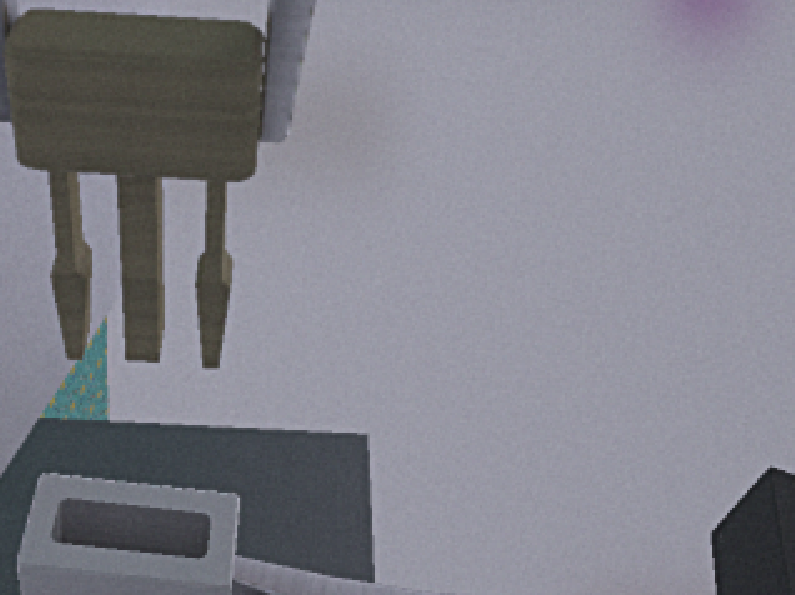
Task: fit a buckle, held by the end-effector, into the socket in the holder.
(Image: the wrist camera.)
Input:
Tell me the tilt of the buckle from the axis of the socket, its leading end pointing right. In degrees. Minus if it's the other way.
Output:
2

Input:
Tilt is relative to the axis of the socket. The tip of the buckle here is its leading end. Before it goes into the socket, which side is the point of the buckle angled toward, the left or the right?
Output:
It's angled toward the right.

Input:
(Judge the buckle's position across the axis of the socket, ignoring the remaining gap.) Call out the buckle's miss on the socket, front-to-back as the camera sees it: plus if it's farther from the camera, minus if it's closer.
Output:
+3.8 mm

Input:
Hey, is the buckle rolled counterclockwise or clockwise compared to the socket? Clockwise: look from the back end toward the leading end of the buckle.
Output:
counterclockwise

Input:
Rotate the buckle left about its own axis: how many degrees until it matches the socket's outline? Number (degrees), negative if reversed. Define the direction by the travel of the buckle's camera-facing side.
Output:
2

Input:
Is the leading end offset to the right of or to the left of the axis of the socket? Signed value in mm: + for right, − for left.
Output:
1.6

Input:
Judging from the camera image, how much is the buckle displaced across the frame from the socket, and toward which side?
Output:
1.6 mm toward the right

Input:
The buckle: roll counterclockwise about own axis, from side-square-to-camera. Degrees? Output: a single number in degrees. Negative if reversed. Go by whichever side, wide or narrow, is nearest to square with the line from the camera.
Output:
-9
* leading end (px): (145, 346)
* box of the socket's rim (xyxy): [49, 496, 212, 559]
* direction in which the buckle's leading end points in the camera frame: [-0.04, 0.80, 0.60]
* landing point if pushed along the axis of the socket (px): (143, 501)
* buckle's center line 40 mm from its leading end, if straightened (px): (148, 72)
